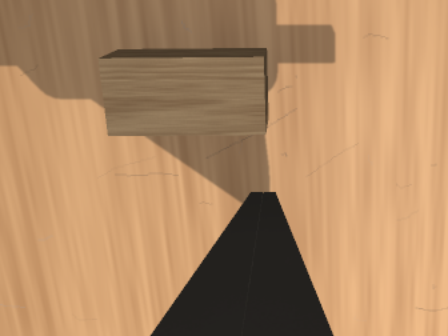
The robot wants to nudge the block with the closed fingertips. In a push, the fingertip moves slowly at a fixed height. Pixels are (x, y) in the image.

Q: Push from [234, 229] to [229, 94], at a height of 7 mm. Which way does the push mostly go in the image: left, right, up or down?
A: up

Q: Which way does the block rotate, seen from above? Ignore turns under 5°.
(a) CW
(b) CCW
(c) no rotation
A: b
